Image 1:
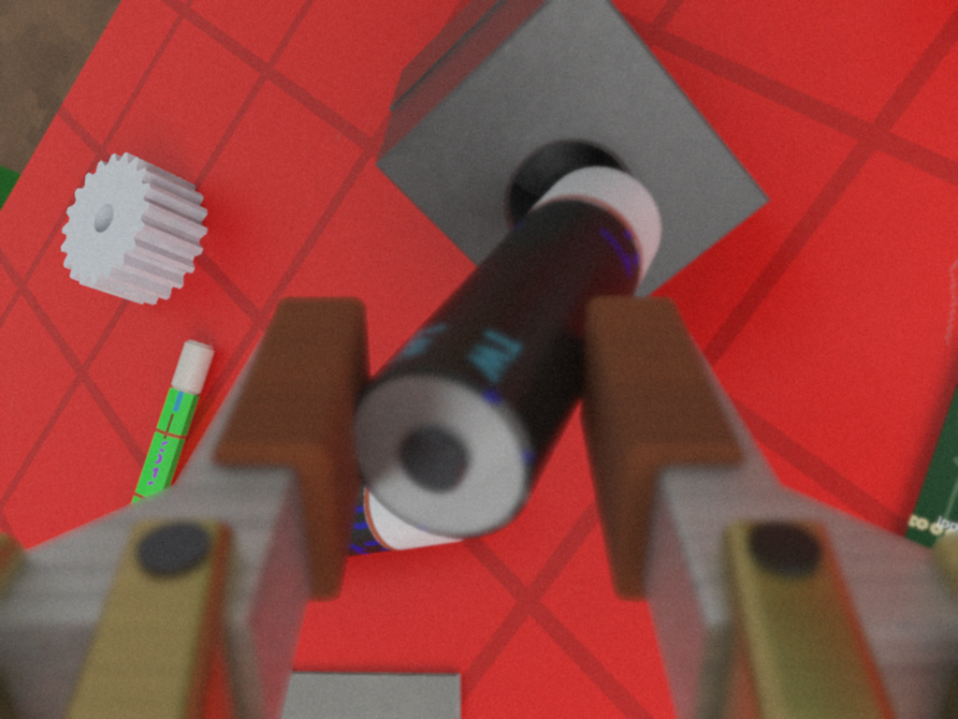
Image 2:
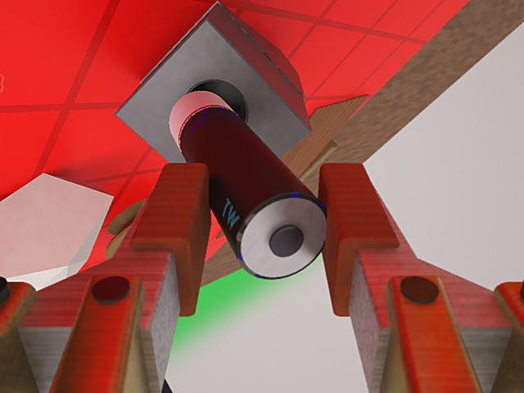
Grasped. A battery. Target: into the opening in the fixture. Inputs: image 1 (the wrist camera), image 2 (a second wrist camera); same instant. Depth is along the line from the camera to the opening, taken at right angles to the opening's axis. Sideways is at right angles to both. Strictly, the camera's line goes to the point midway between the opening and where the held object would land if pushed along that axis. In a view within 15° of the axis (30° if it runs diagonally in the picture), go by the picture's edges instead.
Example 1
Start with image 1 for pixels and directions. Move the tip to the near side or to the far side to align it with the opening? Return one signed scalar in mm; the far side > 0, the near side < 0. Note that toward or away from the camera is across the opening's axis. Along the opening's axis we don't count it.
-1.6
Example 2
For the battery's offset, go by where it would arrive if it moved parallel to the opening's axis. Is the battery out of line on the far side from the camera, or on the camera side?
On the far side from the camera, 1.6 mm.
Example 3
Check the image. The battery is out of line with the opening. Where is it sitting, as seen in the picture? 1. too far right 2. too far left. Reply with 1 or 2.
1
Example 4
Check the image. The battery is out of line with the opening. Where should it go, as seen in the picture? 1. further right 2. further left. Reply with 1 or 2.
2
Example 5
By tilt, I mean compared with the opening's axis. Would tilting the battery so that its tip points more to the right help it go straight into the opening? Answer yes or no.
no
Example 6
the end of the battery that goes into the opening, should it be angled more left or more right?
left
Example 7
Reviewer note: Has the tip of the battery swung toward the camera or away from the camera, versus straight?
The tip has swung 8° away from the camera.
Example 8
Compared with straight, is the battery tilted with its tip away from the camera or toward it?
It's tilted with its tip away from the camera.
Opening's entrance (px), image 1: (570,204)
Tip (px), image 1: (599,226)
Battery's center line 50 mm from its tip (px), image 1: (490,381)
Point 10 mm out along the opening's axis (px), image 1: (576,226)
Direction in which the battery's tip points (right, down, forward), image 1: [0.34, -0.44, 0.83]
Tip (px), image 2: (200,121)
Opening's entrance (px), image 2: (215,112)
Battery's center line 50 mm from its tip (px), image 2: (256,199)
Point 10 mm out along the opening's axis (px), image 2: (211,123)
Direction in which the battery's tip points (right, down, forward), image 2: [-0.34, -0.46, 0.82]
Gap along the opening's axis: 9.0 mm
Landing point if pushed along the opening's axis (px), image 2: (203,111)
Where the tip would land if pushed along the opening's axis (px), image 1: (592,207)
